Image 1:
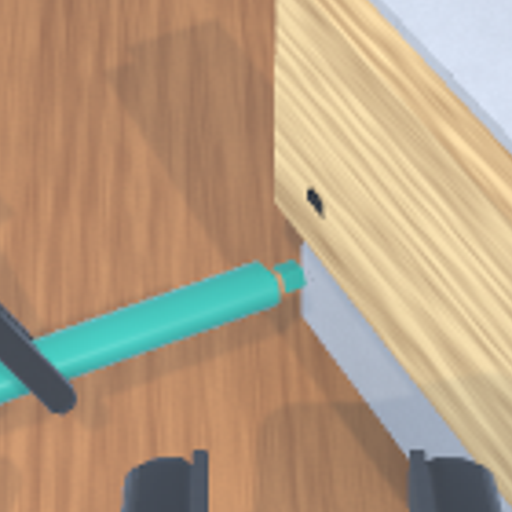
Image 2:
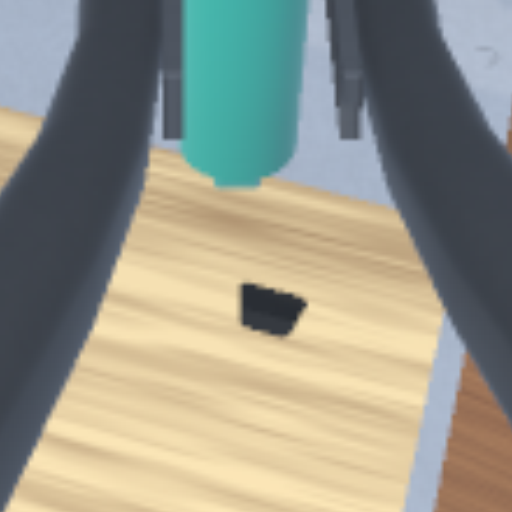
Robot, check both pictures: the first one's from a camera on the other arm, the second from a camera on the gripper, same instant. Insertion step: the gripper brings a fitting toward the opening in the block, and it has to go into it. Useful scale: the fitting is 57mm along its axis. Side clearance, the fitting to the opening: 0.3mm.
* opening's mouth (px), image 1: (315, 201)
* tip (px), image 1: (298, 271)
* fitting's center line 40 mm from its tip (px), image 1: (26, 368)
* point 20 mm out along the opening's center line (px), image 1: (183, 248)
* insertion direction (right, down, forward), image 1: [0.90, -0.31, 0.32]
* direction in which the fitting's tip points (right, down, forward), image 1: [0.90, -0.30, 0.32]
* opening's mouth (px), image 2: (268, 310)
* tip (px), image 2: (236, 172)
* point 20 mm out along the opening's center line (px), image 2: (277, 193)
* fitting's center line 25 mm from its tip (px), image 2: (244, 10)
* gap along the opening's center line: 4.9 mm
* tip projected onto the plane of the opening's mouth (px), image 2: (235, 200)
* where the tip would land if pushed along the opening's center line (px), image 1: (329, 260)
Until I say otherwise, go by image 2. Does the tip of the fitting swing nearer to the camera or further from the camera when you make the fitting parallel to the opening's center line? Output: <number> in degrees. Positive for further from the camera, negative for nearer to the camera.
-1
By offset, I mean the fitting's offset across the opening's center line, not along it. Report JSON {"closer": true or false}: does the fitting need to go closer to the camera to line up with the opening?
{"closer": true}
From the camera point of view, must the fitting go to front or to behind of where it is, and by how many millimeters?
To front, 8.1 mm
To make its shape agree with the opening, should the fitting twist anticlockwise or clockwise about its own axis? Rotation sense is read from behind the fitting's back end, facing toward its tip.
clockwise
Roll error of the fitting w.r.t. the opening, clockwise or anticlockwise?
anticlockwise
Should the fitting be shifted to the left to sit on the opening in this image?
No
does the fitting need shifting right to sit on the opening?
yes
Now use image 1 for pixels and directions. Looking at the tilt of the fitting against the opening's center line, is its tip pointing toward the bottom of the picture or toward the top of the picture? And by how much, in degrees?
down, 1°
